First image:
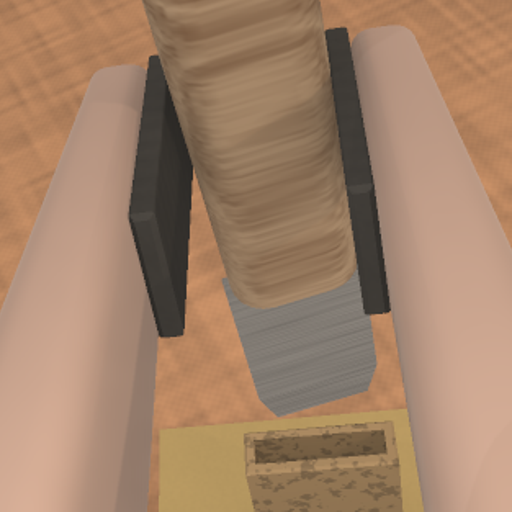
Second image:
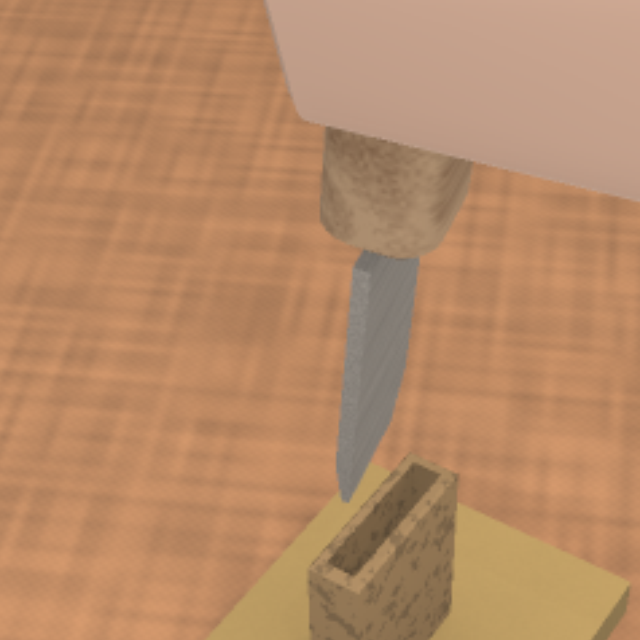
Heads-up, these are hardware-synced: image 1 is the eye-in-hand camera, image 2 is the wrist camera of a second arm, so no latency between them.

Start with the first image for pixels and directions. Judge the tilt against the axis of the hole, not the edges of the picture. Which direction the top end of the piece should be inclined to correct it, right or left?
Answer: It should be inclined to the right.
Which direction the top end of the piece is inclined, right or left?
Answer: It is inclined to the left.
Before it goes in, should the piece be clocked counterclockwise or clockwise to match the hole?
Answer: clockwise
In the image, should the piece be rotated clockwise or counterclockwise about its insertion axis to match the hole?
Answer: clockwise
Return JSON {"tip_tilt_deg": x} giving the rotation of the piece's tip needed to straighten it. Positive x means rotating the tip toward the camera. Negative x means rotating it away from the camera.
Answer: {"tip_tilt_deg": 6}
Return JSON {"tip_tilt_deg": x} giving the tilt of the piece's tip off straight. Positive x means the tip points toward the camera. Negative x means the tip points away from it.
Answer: {"tip_tilt_deg": -6}
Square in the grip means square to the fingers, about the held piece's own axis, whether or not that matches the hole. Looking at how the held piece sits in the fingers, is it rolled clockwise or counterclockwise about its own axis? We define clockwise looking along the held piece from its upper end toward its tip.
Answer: counterclockwise
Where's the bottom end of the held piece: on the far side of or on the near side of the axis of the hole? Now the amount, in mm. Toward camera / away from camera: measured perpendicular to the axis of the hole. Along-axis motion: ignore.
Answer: far side, 3 mm
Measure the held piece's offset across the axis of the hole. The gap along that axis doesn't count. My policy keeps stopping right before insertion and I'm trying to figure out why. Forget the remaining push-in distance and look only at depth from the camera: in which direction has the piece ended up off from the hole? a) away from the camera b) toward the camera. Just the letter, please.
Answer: a
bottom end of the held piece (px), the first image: [321, 401]
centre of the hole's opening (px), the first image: [319, 446]
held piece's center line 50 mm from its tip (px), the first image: [277, 207]
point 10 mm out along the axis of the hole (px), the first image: [313, 410]
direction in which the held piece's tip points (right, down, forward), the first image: [0.21, 0.63, 0.75]
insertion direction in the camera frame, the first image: [0.18, 0.71, 0.68]
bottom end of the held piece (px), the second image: [366, 460]
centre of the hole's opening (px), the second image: [385, 517]
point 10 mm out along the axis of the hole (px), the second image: [385, 458]
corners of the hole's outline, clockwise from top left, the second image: [413, 462], [441, 474], [354, 577], [325, 563]
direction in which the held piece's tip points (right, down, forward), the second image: [-0.04, 0.64, 0.77]
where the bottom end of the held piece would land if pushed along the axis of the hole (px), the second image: [366, 500]
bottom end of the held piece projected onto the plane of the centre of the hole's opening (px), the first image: [325, 426]
